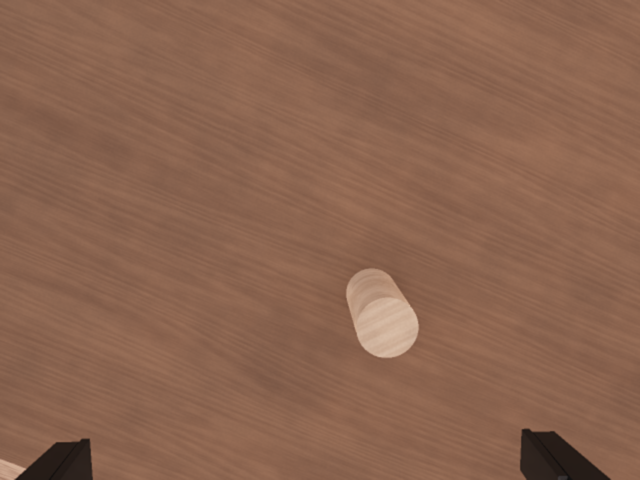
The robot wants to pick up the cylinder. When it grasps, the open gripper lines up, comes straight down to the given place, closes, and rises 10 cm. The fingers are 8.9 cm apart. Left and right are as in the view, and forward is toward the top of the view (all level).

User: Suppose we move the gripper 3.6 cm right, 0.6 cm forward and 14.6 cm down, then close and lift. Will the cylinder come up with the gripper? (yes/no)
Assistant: no
